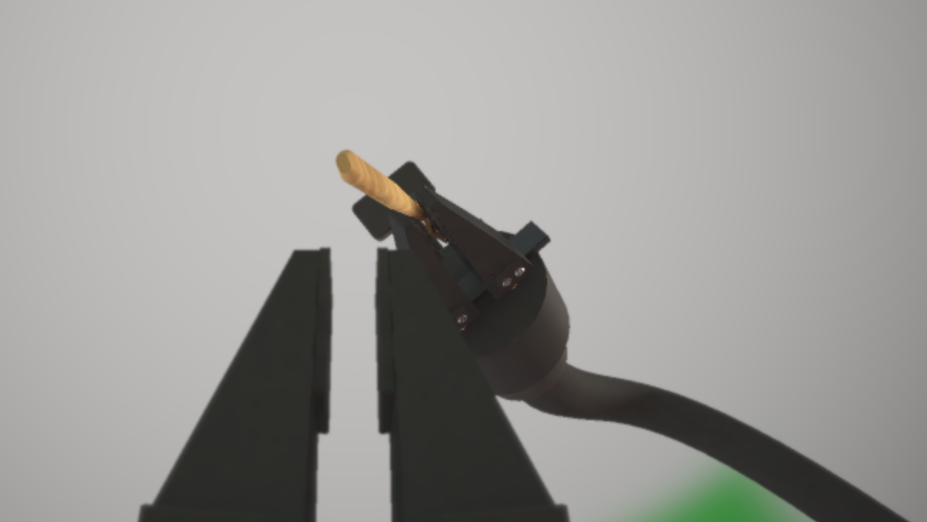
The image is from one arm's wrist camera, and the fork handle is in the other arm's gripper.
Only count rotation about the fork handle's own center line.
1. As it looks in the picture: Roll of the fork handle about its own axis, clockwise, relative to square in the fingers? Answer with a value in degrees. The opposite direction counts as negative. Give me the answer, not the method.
16
